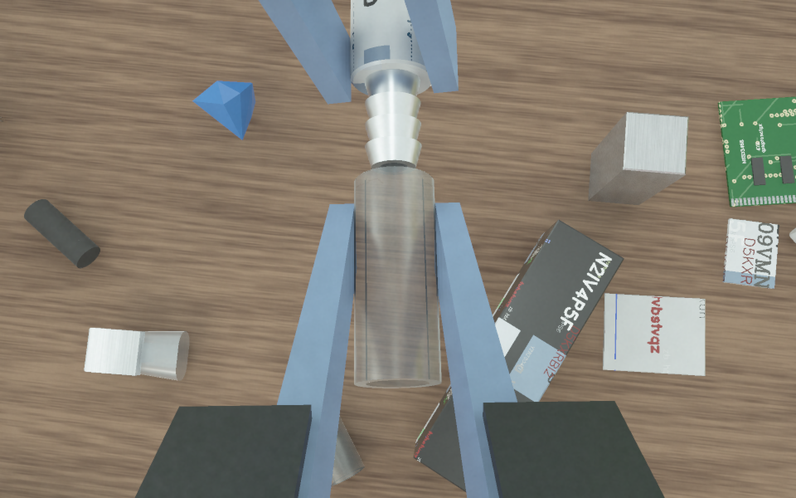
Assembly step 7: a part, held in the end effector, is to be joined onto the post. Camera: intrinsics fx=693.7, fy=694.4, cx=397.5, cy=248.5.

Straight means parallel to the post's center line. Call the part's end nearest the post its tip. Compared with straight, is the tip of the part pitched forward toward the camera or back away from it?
The tip is pitched back away from the camera.

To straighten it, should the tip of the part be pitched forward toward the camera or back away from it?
The tip should be pitched forward toward the camera.

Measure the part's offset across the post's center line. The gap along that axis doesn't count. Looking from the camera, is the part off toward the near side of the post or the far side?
Far side

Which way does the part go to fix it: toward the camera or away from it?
Toward the camera, 2.1 mm.
